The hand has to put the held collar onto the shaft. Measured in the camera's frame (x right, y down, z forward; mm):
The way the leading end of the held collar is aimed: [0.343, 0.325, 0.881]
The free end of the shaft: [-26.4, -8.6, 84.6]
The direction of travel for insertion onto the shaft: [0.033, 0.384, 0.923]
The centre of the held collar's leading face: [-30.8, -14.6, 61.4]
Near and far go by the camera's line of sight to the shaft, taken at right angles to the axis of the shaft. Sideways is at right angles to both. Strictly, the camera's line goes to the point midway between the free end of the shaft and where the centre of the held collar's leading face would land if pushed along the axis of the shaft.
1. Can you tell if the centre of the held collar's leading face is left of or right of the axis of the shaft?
left
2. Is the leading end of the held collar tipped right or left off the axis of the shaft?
right
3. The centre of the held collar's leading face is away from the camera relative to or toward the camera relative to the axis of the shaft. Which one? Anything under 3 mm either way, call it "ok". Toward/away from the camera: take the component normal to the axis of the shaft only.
ok
